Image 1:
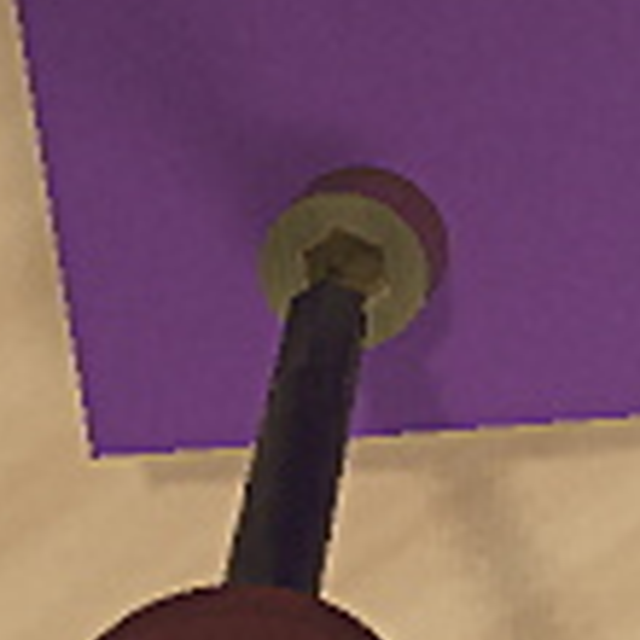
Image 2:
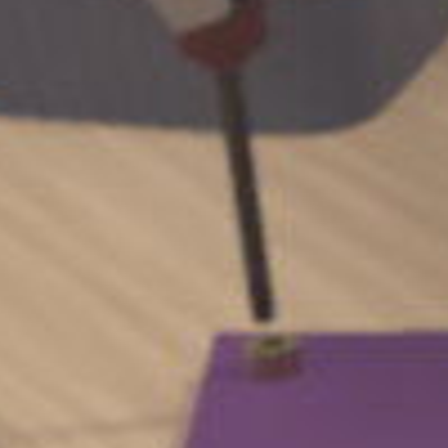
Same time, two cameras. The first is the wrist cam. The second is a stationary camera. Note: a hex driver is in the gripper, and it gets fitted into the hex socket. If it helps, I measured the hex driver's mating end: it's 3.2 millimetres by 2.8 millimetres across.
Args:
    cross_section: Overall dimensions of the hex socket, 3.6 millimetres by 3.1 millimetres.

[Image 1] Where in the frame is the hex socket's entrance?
[343, 272]
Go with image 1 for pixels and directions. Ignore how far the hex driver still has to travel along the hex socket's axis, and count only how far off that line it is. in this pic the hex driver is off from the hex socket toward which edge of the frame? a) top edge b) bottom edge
b
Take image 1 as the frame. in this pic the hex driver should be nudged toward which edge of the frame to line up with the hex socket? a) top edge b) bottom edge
a
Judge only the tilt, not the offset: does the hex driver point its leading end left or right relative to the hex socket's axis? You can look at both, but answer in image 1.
left
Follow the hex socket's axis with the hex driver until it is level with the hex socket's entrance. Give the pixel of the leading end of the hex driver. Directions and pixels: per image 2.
[265, 342]
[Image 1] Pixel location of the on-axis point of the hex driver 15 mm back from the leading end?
[299, 455]
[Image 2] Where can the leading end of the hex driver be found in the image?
[264, 320]
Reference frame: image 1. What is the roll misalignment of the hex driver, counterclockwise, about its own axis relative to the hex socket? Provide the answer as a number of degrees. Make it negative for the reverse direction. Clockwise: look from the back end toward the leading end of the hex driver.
-3
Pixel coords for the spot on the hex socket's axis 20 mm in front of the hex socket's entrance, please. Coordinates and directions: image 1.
[207, 442]
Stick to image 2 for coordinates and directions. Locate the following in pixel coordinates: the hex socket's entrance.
[272, 342]
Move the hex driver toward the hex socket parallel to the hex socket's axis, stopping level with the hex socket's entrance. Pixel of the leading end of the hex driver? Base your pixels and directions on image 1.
[347, 289]
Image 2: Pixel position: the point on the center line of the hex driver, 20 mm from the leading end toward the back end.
[243, 176]
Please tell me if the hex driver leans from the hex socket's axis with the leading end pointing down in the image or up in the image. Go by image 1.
up
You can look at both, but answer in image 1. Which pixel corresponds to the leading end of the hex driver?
[329, 312]
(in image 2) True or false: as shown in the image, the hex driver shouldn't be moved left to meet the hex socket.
True
